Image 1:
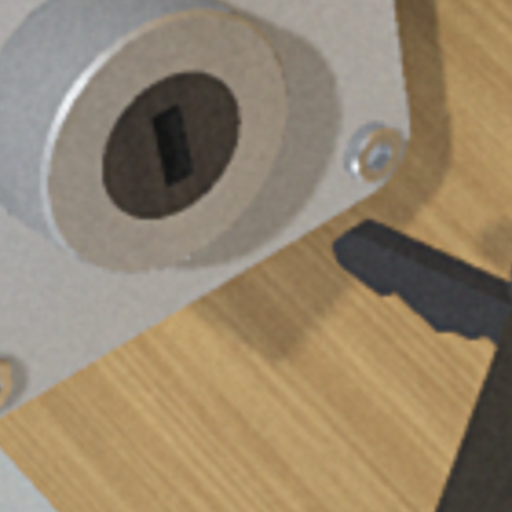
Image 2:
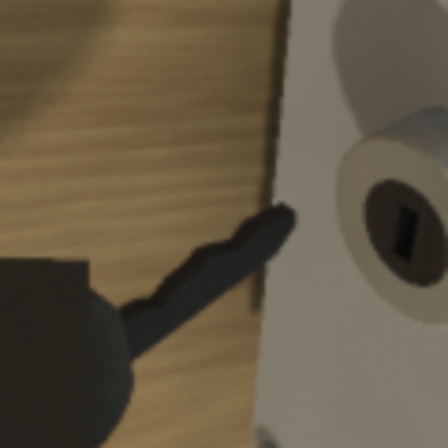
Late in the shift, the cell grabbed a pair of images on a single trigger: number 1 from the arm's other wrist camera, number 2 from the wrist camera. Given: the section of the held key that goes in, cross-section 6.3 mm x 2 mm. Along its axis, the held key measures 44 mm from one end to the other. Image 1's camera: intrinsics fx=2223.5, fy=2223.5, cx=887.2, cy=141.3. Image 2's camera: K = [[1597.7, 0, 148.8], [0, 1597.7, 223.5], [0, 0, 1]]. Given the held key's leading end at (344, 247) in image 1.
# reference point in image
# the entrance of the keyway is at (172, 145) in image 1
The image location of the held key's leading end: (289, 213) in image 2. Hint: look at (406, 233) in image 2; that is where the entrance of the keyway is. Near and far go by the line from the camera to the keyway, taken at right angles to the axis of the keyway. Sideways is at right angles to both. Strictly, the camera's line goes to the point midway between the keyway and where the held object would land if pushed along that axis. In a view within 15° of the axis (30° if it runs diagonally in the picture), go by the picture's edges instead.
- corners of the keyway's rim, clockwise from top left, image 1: (150, 117), (179, 102), (194, 173), (166, 188)
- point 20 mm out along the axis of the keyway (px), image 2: (265, 311)
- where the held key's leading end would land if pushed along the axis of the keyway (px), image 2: (379, 166)
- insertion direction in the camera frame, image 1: [-0.77, -0.40, 0.49]
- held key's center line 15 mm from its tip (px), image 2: (178, 294)

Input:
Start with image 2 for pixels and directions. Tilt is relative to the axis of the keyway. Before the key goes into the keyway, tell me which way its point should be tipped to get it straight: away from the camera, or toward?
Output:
Away

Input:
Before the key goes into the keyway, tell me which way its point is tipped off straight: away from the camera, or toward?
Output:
Toward
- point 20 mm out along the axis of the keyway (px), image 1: (345, 259)
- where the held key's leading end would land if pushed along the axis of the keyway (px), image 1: (237, 177)
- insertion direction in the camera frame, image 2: [0.77, -0.38, 0.50]
